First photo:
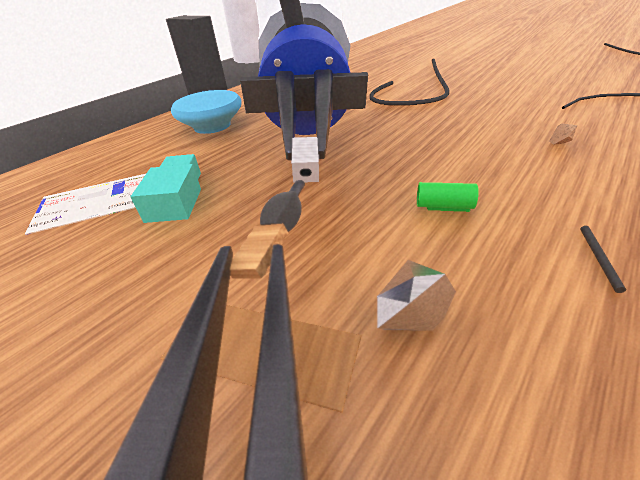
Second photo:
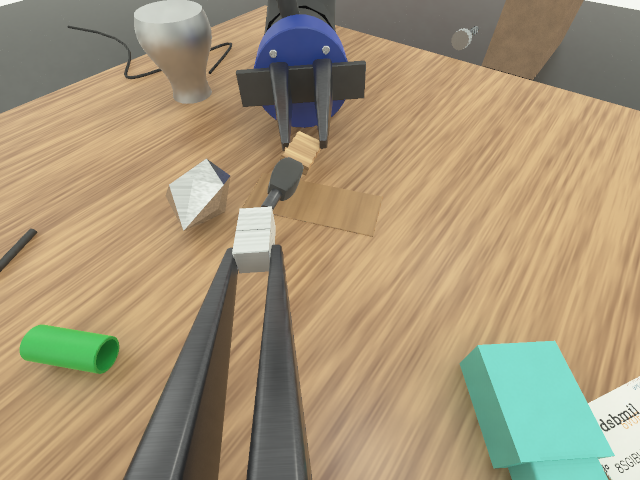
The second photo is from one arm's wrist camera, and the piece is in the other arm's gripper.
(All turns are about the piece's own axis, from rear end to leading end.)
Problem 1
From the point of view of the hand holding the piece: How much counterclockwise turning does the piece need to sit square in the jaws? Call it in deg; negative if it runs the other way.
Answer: -20.7
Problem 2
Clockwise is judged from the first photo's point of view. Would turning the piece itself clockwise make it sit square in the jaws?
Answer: Yes
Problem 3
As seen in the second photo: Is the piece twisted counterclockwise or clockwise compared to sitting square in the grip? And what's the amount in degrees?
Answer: 20.7 degrees clockwise
